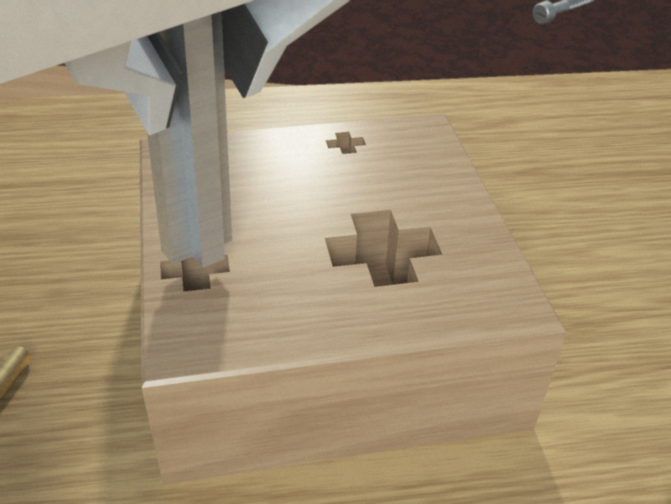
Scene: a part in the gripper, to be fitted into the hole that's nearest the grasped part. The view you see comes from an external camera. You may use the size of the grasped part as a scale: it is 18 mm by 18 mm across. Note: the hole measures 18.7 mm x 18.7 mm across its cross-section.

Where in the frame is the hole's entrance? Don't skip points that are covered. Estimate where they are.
[194, 266]

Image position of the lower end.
[197, 245]

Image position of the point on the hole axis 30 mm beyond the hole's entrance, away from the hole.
[183, 178]

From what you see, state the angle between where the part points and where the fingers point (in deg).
35°

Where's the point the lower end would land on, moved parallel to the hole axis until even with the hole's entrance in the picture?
[199, 265]

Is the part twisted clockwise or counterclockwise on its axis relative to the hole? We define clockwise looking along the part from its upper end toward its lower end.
counterclockwise

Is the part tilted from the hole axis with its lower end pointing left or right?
left

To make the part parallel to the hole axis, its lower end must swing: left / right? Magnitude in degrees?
right, 2°

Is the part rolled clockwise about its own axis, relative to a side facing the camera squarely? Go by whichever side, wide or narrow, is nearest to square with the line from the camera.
no

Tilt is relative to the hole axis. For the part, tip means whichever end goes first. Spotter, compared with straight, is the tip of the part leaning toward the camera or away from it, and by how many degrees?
Toward the camera, 3°

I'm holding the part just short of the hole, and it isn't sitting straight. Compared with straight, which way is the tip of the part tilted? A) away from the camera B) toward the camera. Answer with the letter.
B

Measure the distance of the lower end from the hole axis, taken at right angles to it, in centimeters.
0.13 cm
